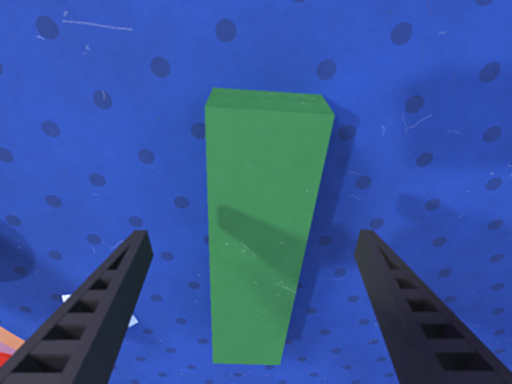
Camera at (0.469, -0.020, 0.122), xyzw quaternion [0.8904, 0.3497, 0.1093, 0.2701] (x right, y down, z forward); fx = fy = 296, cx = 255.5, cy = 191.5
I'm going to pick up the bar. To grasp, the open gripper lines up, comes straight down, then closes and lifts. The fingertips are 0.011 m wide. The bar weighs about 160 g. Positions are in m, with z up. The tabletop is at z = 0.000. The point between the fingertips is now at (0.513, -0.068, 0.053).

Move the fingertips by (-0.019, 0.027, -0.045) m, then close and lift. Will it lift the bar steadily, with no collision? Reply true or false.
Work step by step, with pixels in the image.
Open fingertips: (179, 95) and (350, 96)
Their height above the table: 0.008 m
Way in: clear.
The fingers overlap it by 0.016 m from their tips.
Width at the pads: 0.043 m
Once gripped, the pads press on it head-on.
Weight: about 160 g
Center of mass: (254, 260), 0.084 m horizontally from the middle of where it's gripped
The pads can hold that.
Answer: true

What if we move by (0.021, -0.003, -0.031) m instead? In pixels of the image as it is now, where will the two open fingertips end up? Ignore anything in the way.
(210, 220) and (359, 220)

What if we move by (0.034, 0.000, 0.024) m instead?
(227, 357) and (449, 356)

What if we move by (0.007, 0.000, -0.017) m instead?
(179, 219) and (354, 219)

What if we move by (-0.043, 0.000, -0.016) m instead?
(43, 135) and (257, 135)

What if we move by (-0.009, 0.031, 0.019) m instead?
(166, 205) and (478, 205)

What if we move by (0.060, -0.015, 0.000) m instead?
(256, 335) and (413, 334)

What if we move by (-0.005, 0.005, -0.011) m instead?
(154, 205) and (349, 205)
